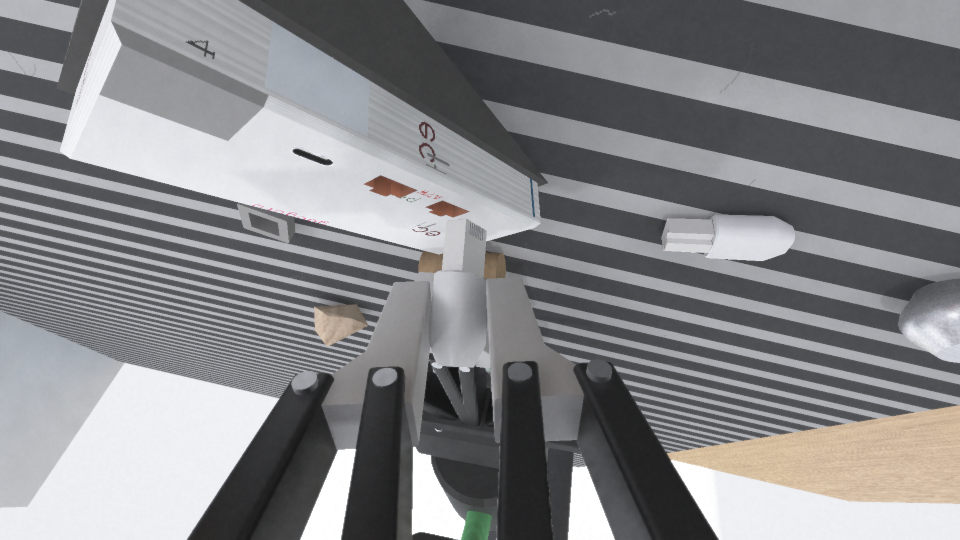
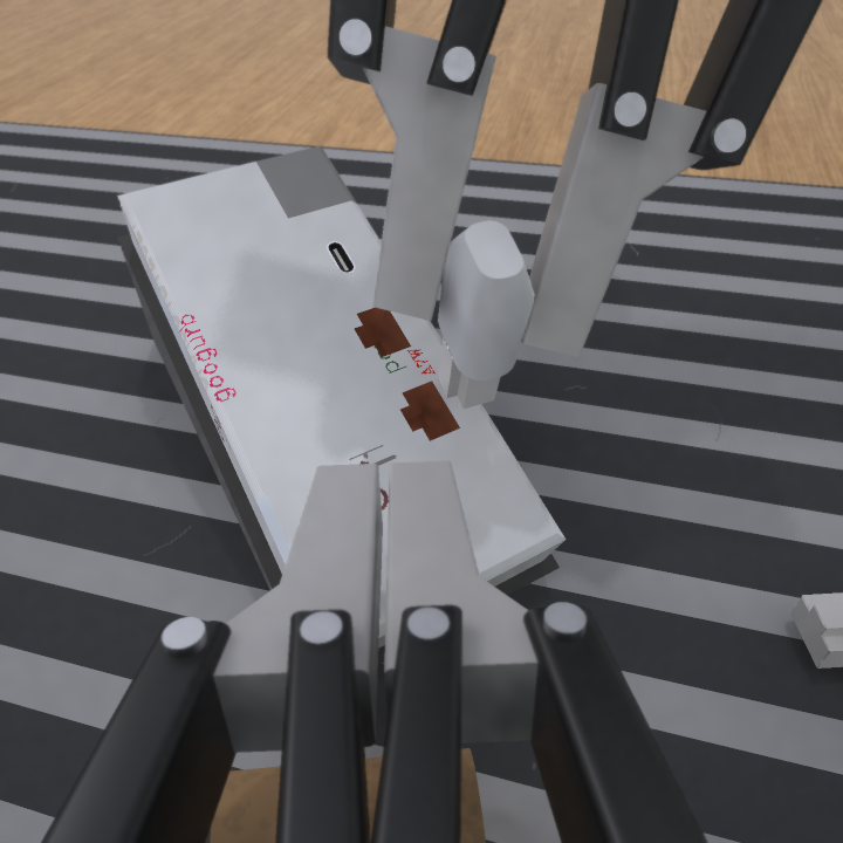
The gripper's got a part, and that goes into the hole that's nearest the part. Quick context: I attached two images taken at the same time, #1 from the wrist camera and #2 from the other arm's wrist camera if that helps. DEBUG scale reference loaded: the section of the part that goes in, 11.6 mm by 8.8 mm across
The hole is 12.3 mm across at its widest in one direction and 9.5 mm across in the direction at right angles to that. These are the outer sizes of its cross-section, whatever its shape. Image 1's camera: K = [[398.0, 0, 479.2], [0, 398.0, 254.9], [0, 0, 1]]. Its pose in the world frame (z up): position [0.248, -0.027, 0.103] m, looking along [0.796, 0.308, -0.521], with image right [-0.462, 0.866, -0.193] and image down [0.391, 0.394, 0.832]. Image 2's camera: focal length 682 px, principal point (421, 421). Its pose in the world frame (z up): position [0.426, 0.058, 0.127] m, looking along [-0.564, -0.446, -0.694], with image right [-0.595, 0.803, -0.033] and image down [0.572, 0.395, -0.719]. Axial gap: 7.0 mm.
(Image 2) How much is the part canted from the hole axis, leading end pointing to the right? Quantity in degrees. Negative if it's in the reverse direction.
6

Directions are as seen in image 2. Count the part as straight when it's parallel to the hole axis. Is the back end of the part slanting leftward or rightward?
It slants leftward.

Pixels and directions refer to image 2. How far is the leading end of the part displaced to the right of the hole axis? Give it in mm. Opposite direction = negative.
5.0

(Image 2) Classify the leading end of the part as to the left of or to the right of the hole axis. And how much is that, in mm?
Right, 5.0 mm

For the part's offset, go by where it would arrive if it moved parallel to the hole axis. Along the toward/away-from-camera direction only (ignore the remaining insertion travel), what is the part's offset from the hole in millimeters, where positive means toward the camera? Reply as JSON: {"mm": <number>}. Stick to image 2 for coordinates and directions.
{"mm": -5.3}

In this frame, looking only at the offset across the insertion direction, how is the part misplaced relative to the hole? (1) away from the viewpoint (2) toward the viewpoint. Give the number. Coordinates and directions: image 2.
1

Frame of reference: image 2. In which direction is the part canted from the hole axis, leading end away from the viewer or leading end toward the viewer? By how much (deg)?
Away, 2 degrees

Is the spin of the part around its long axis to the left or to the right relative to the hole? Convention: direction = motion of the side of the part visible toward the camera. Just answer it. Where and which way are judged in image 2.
Left

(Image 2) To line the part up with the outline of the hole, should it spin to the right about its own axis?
Yes
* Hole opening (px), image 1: (448, 209)
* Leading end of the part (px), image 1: (467, 225)
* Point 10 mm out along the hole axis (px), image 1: (448, 240)
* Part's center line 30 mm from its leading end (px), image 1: (458, 330)
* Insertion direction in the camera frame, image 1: [-0.04, -0.96, 0.27]
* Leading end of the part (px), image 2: (468, 381)
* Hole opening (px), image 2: (430, 410)
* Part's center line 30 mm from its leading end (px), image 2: (486, 287)
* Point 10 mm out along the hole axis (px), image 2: (439, 386)
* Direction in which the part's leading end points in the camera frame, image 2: [-0.04, 0.45, 0.89]
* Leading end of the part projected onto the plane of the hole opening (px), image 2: (461, 398)
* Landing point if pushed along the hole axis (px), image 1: (466, 202)
